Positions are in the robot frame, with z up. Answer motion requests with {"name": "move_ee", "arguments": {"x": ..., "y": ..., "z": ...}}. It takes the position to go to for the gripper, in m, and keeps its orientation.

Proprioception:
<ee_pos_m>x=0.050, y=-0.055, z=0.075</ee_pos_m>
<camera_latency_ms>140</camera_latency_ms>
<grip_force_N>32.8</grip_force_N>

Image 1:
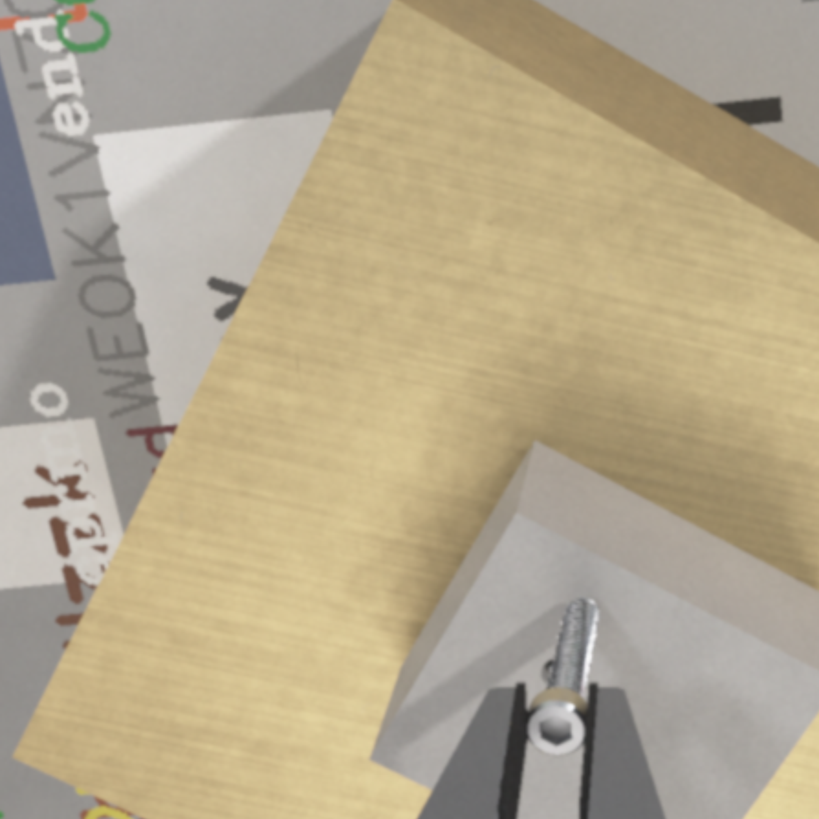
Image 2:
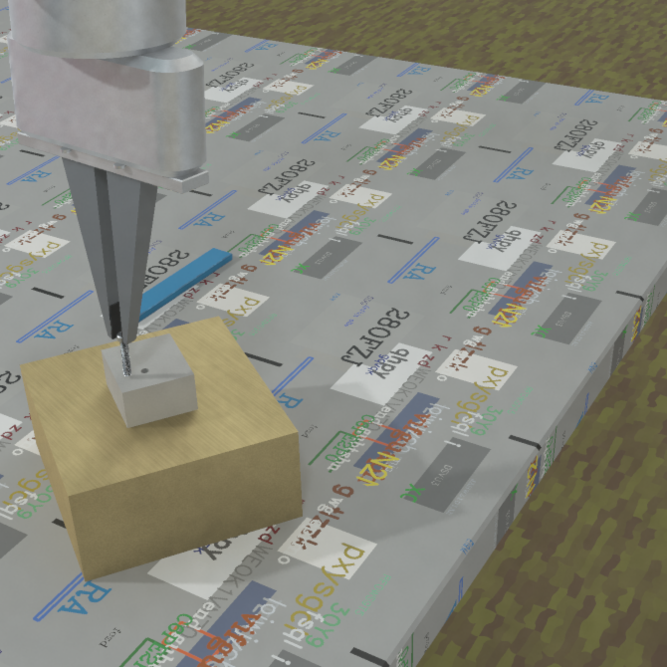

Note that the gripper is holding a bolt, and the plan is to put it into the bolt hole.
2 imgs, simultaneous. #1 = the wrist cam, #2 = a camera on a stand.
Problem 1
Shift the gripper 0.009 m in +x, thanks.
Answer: {"name": "move_ee", "arguments": {"x": 0.059, "y": -0.055, "z": 0.075}}

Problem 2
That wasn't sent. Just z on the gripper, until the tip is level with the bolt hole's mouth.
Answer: {"name": "move_ee", "arguments": {"x": 0.050, "y": -0.055, "z": 0.073}}
